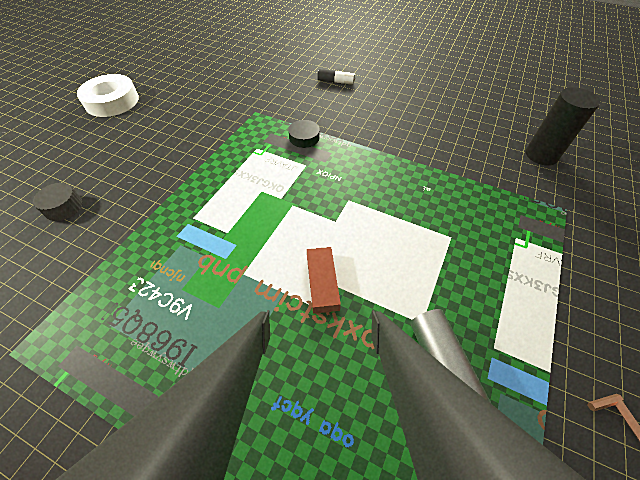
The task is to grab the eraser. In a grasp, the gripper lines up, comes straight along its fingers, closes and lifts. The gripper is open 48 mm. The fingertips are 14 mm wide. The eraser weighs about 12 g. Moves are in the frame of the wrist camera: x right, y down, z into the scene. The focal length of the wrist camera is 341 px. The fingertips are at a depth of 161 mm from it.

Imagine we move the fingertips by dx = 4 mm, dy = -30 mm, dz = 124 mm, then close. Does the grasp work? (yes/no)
no

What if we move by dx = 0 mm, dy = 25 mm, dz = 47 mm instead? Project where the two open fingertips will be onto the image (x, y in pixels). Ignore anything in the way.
(281, 346) and (359, 346)

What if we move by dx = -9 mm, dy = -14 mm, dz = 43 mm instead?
(265, 282) and (345, 282)

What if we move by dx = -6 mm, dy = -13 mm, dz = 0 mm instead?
(257, 297) and (359, 297)

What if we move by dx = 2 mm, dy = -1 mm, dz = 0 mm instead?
(273, 322) and (375, 322)

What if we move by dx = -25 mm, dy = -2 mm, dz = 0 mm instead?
(217, 319) and (319, 319)

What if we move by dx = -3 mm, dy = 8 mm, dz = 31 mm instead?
(272, 324) and (357, 324)

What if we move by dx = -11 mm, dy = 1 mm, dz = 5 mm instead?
(248, 324) and (346, 324)

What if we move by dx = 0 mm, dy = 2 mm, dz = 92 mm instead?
(288, 296) and (352, 296)
